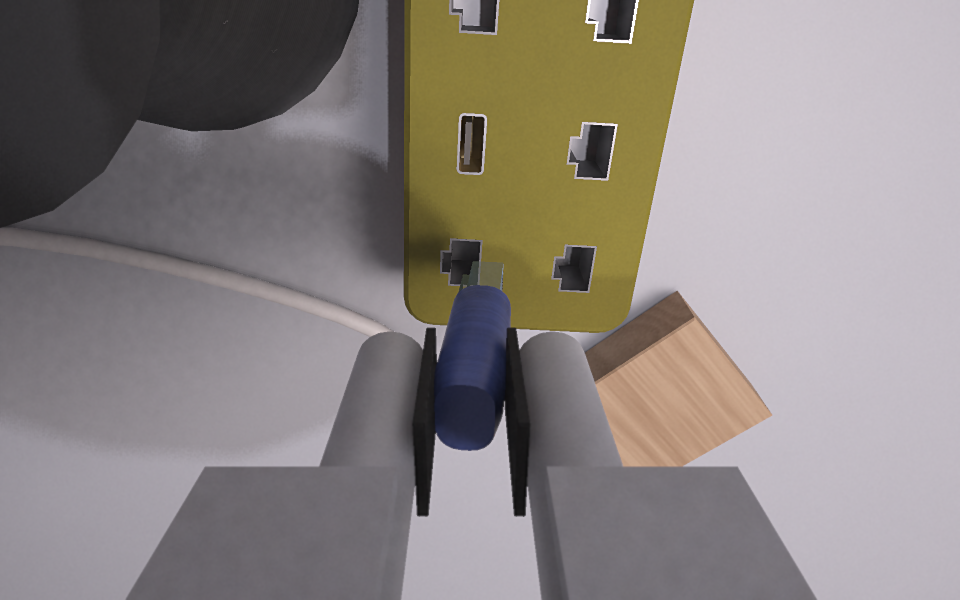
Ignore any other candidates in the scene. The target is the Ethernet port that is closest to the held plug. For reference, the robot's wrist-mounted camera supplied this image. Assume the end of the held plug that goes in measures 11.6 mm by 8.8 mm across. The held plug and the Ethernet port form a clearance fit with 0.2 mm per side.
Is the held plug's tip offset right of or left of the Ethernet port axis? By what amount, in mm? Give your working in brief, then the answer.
Tip at (487, 285), Ethernet port at (464, 263)
Gap along the axis ≈ 19.1 mm
Pushed straight in, it lands at (486, 250)
Its miss has a component of 21.5 px right
Scale that way ≈ 4.0 px/mm
Offset = 21.5 / 4.0 = 5.4 mm
Answer: 5.4 mm right
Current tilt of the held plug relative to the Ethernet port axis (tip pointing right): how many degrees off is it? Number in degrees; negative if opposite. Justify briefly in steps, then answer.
Tip at (487, 285)
30 mm back along its center line: (474, 360)
If it were straight, that would be at (491, 361)
The difference has a component of 16.5 px left
At about 5.63 px/mm, that's 16.5 / 5.63 = 2.9 mm
Its tail end leans asin(2.9 / 30) = 6° that way, so its tip points right
Answer: 6
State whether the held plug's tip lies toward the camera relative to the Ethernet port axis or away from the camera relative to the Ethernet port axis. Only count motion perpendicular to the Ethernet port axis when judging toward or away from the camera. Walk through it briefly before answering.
Tip at (487, 285), Ethernet port at (464, 263)
Gap along the axis ≈ 19.1 mm
Pushed straight in, it lands at (486, 250)
Its miss has a component of 12.3 px toward the camera
Scale that way ≈ 3.67 px/mm
Offset = 12.3 / 3.67 = 3.4 mm
Answer: toward
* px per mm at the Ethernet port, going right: 4.0
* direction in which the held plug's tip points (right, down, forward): [0.10, -0.48, 0.87]
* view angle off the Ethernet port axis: 25 deg
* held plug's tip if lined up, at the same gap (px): (463, 299)
